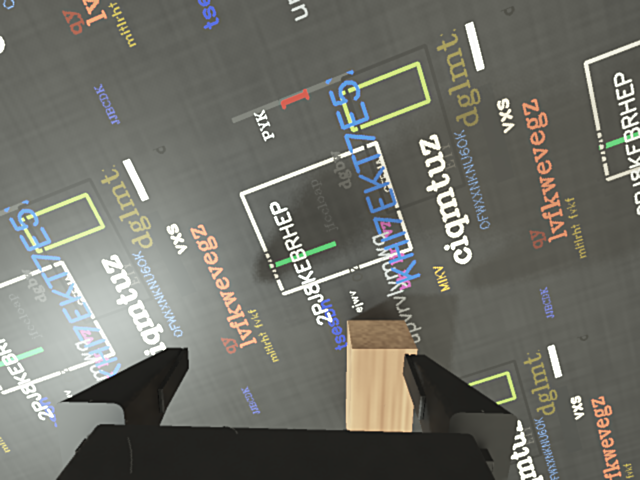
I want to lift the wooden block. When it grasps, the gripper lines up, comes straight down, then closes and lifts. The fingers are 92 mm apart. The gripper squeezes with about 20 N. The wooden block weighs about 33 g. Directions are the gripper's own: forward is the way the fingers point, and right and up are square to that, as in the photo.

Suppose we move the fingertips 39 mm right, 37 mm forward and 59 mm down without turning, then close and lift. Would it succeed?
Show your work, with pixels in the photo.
Open fingertips: (285, 419) and (451, 423)
Their height above the table: 7 mm
Way in: clear.
The fingers overlap it by 23 mm from their tips.
Width at the pads: 29 mm
Once gripped, the pads press on it head-on.
Weight: about 33 g
Center of mass: (377, 387), 29 mm horizontally from the middle of where it's gripped
The pads can hold that.
Answer: Yes.

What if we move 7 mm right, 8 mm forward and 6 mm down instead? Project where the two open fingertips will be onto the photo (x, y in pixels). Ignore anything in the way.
(211, 360) and (414, 366)

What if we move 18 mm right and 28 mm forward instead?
(242, 327) and (427, 333)

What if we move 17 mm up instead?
(187, 320) and (407, 326)

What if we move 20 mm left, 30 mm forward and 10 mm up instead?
(166, 305) and (352, 310)

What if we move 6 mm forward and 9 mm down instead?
(194, 367) and (398, 372)

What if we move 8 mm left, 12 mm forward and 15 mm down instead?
(182, 371) and (379, 376)

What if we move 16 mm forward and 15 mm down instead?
(201, 366) and (394, 372)
